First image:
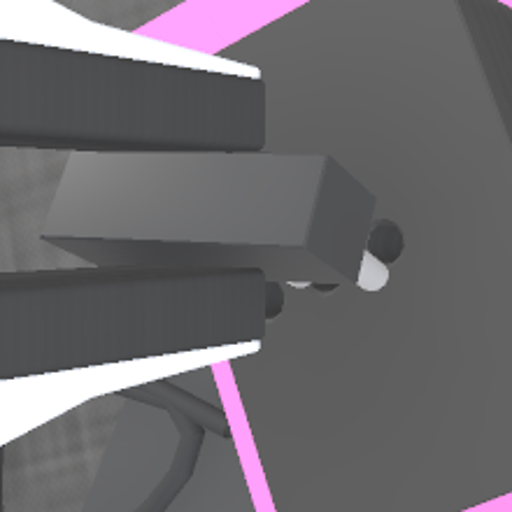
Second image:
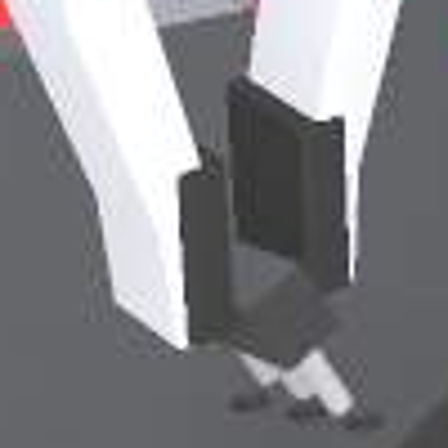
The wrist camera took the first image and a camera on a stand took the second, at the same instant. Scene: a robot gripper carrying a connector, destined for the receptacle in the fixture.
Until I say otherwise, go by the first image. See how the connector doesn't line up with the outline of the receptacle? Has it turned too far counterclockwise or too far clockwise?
clockwise
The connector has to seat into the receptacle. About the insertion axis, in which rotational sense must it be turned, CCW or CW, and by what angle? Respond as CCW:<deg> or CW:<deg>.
CCW:23
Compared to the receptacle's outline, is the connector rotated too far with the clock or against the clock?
with
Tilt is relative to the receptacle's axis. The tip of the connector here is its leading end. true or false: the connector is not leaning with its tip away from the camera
false
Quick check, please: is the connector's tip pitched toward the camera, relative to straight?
No
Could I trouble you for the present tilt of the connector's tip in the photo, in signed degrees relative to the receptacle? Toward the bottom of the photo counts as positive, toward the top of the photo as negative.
+19°
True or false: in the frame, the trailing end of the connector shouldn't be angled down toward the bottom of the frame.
False
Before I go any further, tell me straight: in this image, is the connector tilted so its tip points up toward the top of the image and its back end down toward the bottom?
No
